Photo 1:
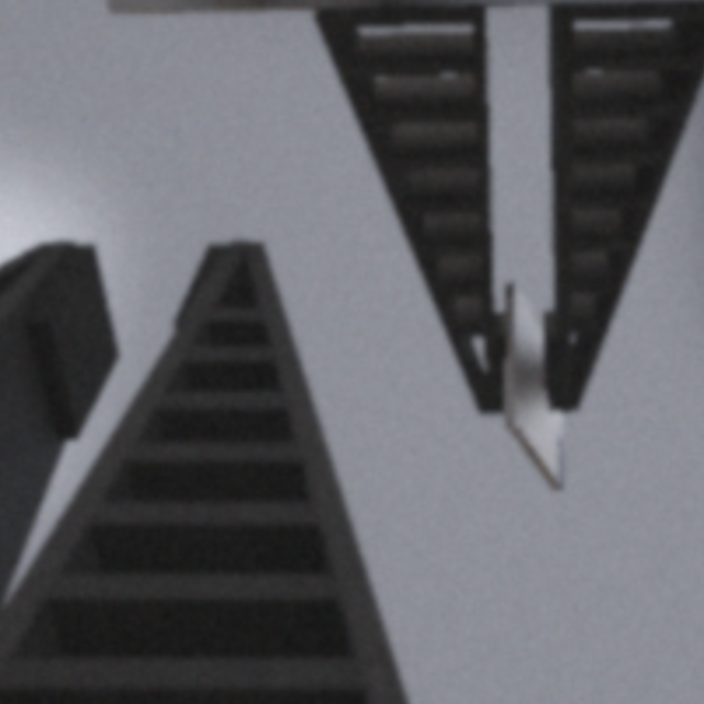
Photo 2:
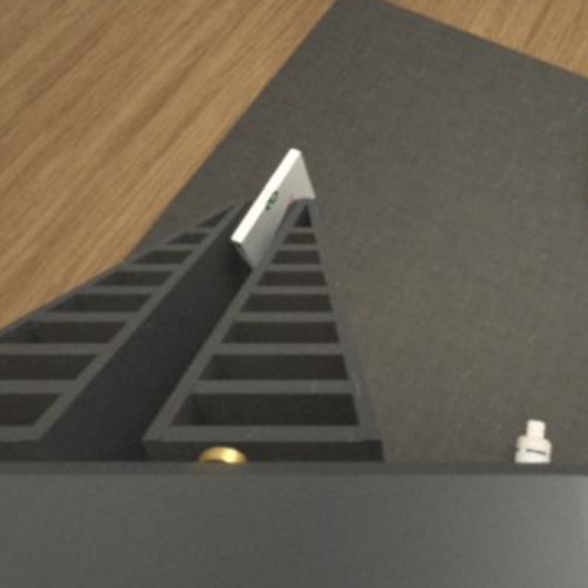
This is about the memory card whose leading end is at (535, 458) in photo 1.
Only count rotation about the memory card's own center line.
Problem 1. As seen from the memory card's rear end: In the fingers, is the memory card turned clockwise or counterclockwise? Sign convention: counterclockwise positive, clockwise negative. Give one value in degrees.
-22

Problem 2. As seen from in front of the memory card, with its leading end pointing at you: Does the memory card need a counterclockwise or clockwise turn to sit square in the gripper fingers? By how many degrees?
22° clockwise

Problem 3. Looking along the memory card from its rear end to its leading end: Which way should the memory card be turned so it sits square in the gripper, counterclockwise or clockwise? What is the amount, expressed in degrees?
22° counterclockwise
